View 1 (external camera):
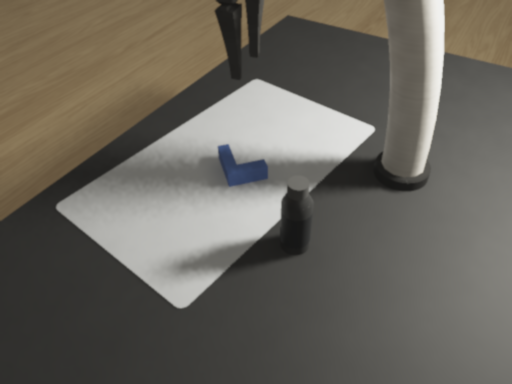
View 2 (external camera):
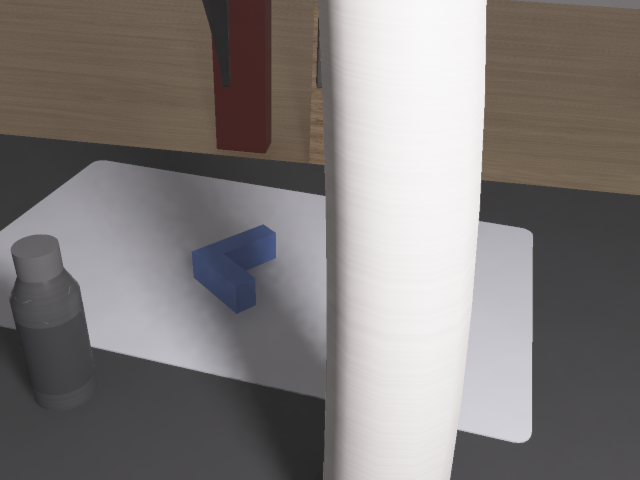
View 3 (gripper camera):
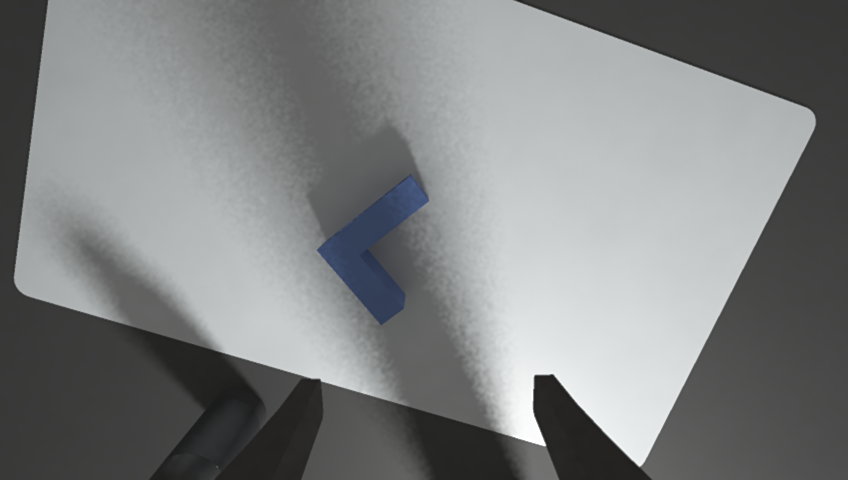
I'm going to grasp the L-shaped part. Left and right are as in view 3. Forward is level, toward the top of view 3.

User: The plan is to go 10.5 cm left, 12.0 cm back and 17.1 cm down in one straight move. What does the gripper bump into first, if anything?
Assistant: The bottle
